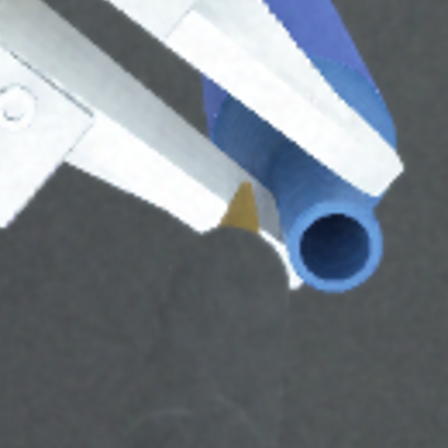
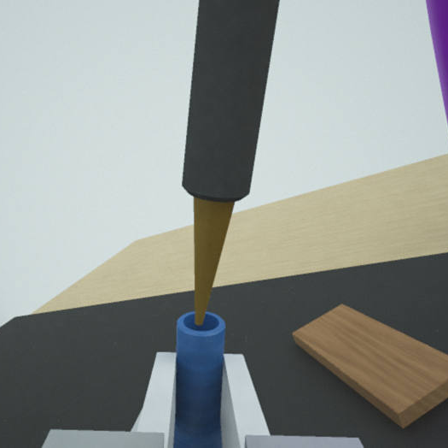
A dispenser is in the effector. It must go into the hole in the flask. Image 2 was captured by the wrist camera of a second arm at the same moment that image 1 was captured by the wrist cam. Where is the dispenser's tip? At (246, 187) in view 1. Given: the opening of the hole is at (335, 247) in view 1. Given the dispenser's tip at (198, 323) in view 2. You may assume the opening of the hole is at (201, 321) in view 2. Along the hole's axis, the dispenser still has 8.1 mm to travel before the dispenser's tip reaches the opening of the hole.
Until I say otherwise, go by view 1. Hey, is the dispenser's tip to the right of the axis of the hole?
no
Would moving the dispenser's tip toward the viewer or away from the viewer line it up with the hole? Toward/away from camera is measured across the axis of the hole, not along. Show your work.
View 1: tip at (246, 187), hole at (335, 247)
View 2: tip at (198, 323), hole at (201, 321)
Let g be the gap along the axis, d the offset away from view 1's camera, and s the offset to the right in view 1
s ≈ -8.1 mm
In view 1 it looks -9.0 mm out along the axis: 0.4 g + 0.92 d + 0.05 s = -9.0
In view 2 it looks -0.3 mm out along the axis: 0.88 g + 0.4 d + 0.27 s = -0.3
Solving: g = 8.0 mm, d = -12.8 mm
So: away
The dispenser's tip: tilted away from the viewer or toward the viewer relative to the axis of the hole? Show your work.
Tip at (246, 187)
50 mm back along its center line: (207, 409)
If it were straight, that would be at (288, 416)
The difference has a component of 23.8 px toward the viewer
At about 12.03 px/mm, that's 23.8 / 12.03 = 2.0 mm
Its rear end leans asin(2.0 / 50) = 2° that way, so its tip points away from the viewer
So: away
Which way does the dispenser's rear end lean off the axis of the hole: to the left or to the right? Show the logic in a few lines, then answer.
Tip at (246, 187)
50 mm back along its center line: (207, 409)
If it were straight, that would be at (288, 416)
The difference has a component of 76.8 px to the left
At about 12.99 px/mm, that's 76.8 / 12.99 = 5.9 mm
Its rear end leans asin(5.9 / 50) = 7° that way, so its tip points to the right
So: left
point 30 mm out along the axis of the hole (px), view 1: (373, 369)
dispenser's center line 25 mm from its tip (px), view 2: (214, 194)
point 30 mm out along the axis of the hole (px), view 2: (205, 194)
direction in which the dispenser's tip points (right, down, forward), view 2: [-0.10, 0.94, 0.32]
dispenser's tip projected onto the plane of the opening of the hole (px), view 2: (197, 361)
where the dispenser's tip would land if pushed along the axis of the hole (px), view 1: (241, 162)
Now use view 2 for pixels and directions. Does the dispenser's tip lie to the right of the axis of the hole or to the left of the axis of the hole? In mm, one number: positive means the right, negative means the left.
-0.5
